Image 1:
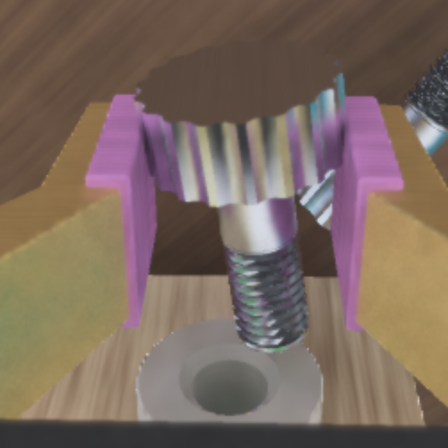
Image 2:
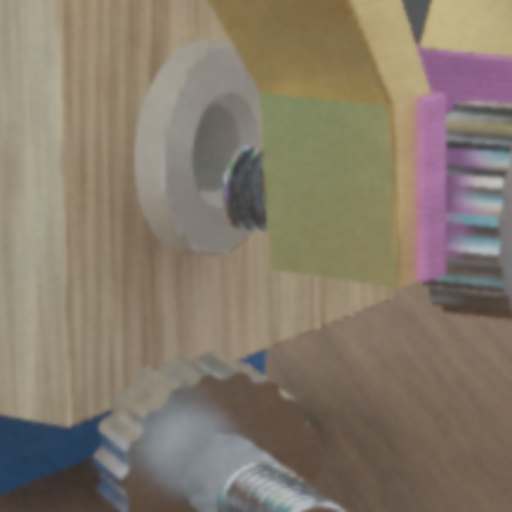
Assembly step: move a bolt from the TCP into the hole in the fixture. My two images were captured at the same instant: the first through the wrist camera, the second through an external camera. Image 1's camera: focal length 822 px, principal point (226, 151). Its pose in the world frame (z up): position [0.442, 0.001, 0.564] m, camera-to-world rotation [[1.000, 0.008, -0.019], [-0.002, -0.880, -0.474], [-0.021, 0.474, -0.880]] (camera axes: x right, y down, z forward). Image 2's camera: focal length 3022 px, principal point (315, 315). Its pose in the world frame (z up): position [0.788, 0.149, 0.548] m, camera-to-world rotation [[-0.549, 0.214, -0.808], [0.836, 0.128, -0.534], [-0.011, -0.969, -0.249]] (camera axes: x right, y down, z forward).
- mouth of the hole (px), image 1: (229, 377)
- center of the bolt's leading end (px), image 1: (273, 329)
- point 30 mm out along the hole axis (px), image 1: (229, 223)
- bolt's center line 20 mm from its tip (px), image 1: (258, 227)
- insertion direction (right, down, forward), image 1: [0.00, 0.88, 0.47]
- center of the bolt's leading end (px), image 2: (239, 187)
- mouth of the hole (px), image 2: (225, 150)
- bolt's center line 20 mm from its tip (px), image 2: (370, 199)
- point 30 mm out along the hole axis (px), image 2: (404, 171)
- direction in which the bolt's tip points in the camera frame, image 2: [-0.90, -0.10, 0.42]
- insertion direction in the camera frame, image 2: [-0.84, -0.13, 0.53]
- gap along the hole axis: 7.2 mm
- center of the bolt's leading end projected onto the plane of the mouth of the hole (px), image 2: (197, 182)
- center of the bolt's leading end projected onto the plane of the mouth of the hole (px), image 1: (272, 363)
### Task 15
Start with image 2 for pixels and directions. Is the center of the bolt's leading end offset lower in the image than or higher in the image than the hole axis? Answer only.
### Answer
lower
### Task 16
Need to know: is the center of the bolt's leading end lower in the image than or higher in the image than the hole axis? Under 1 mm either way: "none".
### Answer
lower
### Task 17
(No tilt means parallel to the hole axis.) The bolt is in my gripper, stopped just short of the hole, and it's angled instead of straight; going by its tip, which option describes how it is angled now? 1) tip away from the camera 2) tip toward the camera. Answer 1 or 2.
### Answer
2
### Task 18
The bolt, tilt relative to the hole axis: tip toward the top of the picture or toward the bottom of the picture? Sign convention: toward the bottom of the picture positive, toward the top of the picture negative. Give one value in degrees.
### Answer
+1.9
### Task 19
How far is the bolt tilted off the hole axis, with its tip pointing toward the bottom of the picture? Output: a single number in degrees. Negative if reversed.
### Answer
+1.9
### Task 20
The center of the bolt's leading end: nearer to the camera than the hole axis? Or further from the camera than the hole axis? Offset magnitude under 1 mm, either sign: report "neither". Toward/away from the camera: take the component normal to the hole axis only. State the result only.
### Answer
nearer
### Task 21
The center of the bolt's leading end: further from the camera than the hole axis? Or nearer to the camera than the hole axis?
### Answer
nearer
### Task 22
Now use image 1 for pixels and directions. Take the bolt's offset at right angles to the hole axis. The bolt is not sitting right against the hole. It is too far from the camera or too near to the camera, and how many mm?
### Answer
Too far from the camera, by 3.5 mm.
